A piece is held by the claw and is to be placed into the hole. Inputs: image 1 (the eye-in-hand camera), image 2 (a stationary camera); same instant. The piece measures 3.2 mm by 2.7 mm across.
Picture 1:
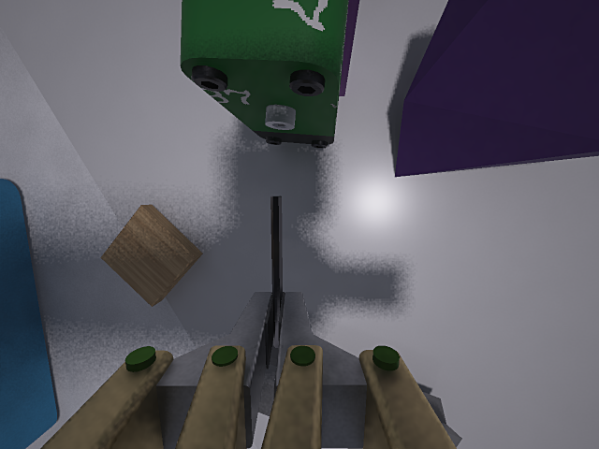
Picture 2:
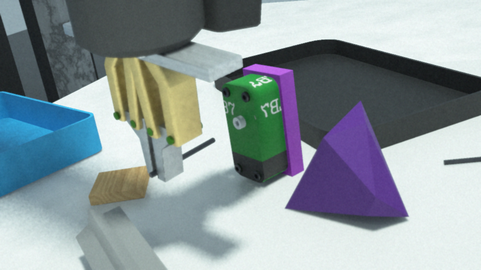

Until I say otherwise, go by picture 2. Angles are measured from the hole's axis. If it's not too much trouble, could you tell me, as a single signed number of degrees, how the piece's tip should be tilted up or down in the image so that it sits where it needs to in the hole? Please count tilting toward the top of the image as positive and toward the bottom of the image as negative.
-5°
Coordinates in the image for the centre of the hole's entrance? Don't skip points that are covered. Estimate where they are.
(236, 123)
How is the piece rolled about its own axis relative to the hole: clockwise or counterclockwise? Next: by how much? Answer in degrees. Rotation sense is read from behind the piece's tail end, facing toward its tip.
Hard to tell from this view: somewhere between 20 degrees clockwise and 8 degrees counterclockwise. I'd look again from closer, or from another side.
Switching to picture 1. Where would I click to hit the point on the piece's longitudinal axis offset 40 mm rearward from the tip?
(278, 326)
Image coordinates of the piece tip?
(276, 196)
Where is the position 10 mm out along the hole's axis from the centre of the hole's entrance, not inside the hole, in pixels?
(276, 166)
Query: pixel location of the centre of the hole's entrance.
(279, 125)
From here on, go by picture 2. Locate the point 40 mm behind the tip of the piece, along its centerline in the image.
(160, 170)
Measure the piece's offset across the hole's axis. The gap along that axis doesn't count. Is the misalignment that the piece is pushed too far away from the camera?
Yes
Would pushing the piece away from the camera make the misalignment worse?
Yes
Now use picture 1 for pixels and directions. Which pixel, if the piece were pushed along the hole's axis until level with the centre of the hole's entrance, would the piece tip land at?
(281, 129)
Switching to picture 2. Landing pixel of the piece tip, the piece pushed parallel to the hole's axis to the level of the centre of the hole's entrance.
(237, 129)
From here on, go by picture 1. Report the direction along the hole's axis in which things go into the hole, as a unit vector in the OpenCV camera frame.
[0.10, -0.99, -0.14]
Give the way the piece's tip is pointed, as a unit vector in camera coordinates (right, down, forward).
[0.00, -0.99, -0.17]
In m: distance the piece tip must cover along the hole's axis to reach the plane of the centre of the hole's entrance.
0.0178 m
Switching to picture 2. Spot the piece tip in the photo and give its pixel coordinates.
(214, 139)
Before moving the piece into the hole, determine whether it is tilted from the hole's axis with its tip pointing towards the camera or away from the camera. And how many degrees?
Away, 4 degrees
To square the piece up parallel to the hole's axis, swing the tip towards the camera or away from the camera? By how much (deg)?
Towards, 4 degrees
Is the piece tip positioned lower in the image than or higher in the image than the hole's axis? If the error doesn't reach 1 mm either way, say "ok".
Lower
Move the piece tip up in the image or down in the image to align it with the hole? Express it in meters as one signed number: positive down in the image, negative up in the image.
-0.0033
